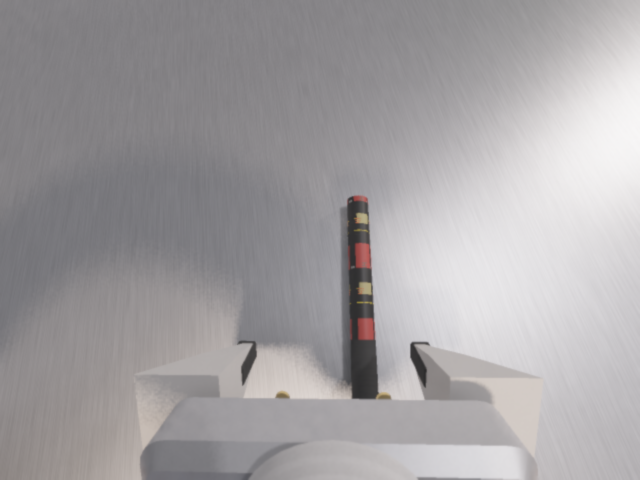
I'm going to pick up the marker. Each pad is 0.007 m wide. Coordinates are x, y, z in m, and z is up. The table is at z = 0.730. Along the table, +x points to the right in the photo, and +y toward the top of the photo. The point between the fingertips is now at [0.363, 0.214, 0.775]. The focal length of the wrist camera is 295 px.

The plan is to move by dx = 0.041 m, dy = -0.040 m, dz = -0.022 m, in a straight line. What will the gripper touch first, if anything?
Nothing

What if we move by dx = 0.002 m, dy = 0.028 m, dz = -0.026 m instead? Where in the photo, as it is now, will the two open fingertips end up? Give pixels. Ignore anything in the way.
[272, 302] and [397, 302]

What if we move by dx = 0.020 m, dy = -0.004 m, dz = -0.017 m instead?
[298, 355] and [439, 356]

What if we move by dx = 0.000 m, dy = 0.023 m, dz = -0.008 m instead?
[263, 305] and [401, 305]

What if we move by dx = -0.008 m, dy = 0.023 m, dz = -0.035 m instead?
[260, 313] and [381, 313]

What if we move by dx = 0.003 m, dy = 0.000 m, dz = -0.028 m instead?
[272, 349] and [402, 350]

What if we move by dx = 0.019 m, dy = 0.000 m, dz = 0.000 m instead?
[293, 349] and [447, 349]

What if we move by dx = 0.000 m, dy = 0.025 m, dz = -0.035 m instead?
[272, 309] and [392, 309]
